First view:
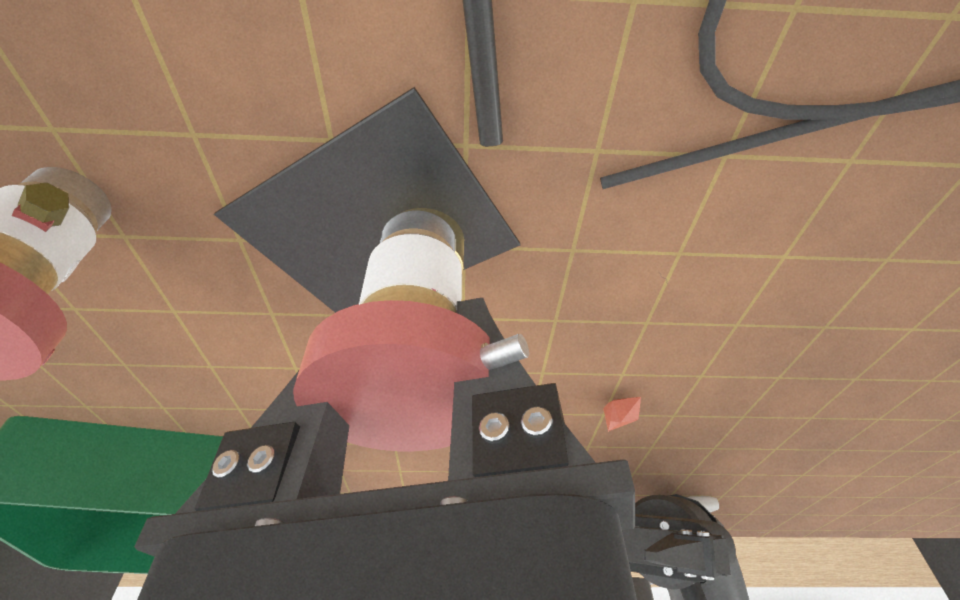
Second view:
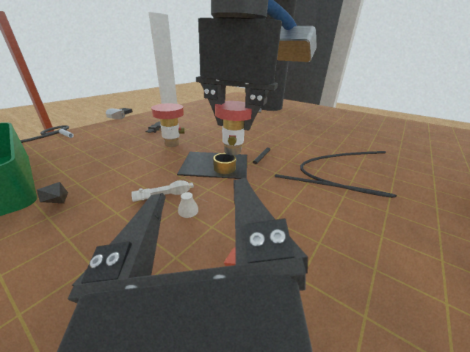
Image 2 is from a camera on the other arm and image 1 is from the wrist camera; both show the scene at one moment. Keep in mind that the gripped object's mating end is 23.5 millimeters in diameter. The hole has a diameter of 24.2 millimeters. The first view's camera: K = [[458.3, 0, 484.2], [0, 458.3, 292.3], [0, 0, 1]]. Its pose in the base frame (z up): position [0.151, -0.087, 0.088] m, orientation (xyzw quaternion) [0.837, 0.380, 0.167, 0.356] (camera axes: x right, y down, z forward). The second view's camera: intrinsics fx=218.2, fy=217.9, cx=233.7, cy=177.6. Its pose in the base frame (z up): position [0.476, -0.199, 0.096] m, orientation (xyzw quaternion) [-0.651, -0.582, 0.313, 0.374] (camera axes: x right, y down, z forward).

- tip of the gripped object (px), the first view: (419, 238)
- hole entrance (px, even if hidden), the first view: (421, 269)
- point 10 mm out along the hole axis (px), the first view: (419, 289)
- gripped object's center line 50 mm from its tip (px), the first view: (404, 367)
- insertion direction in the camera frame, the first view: [-0.01, -0.72, 0.69]
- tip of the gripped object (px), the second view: (232, 151)
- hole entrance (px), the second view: (224, 157)
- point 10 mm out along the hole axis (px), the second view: (224, 150)
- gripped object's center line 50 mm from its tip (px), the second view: (234, 114)
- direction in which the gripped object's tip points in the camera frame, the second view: [-0.04, 0.85, 0.53]
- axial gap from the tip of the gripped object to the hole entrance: 3.1 mm
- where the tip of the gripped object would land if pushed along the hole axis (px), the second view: (232, 153)
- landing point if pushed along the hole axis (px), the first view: (420, 232)
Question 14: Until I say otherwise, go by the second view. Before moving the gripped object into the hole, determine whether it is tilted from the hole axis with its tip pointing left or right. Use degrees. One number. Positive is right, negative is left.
-1
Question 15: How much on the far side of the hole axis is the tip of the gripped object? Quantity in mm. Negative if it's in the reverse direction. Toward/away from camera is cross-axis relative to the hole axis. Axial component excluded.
12.8
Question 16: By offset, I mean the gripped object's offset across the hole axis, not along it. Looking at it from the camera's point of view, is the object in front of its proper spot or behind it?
behind
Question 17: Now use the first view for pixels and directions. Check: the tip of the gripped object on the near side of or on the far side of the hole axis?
near side
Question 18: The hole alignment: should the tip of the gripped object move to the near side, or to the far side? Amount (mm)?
far side, 16.2 mm
